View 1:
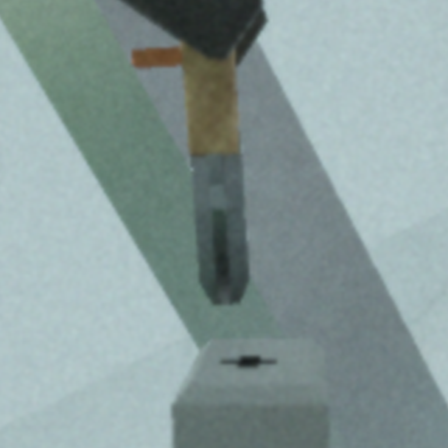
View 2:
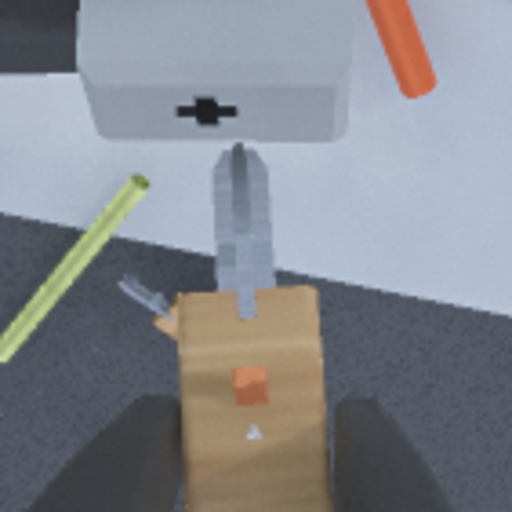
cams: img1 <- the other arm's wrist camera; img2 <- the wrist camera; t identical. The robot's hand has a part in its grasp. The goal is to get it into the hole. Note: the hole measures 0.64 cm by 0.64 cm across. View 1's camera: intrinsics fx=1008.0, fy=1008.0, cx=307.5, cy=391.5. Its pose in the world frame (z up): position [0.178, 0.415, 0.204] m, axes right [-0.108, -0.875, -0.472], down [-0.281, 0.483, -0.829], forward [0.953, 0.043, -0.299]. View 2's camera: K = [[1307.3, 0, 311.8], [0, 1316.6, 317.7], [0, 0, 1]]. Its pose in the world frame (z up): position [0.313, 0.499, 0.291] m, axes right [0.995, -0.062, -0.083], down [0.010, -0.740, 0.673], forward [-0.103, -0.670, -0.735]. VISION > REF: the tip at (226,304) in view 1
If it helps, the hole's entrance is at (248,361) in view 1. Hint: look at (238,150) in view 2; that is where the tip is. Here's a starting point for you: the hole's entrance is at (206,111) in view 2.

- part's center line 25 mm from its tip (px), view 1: (210,75)
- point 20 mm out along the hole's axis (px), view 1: (246,178)
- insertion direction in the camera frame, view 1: [0.00, 0.97, 0.24]
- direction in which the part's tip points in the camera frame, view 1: [0.05, 0.98, 0.17]
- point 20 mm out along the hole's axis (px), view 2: (202,290)
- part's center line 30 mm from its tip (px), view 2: (255,434)
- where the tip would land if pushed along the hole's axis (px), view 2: (239,98)
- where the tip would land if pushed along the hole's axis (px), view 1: (227,355)
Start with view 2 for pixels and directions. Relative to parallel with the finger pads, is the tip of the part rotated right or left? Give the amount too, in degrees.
left, 5°
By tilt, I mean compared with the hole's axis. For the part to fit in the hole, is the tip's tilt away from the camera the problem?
Yes
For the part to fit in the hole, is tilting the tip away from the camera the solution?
No
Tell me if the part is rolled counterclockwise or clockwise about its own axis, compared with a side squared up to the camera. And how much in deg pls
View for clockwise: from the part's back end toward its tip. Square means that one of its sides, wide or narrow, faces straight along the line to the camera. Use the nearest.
Unclear from this view: somewhere between 19° clockwise and 12° counterclockwise. A closer look or another angle would help.
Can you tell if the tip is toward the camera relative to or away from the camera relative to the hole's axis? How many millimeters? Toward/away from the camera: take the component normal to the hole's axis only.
toward, 3 mm
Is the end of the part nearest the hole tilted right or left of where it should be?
left
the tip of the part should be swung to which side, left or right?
right
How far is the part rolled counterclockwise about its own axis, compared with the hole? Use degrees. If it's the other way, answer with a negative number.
1
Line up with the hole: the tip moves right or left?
left
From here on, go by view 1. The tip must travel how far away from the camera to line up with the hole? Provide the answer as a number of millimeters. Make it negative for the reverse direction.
-4
